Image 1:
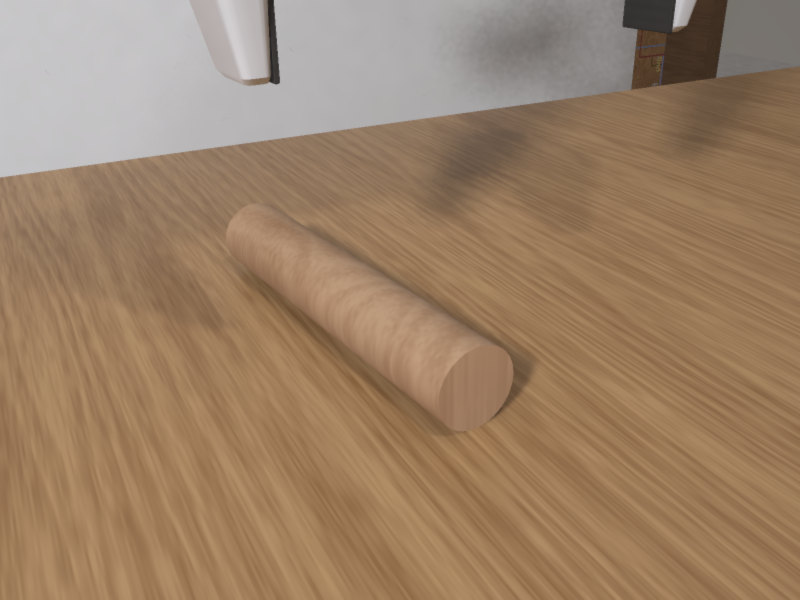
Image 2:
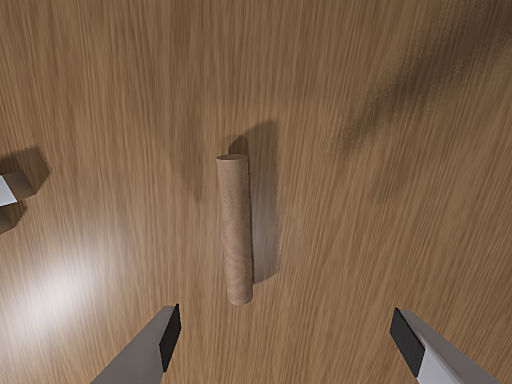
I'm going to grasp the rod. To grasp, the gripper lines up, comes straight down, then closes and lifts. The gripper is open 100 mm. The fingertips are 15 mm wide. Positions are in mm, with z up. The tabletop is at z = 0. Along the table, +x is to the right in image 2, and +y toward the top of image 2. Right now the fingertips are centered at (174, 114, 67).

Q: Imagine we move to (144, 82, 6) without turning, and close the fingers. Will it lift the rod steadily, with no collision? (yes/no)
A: yes

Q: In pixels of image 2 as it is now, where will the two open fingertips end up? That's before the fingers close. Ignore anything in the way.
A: (168, 286) and (304, 288)

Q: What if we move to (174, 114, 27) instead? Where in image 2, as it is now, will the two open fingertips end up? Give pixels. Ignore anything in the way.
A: (199, 266) and (360, 268)

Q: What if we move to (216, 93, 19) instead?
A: (267, 286) and (416, 288)
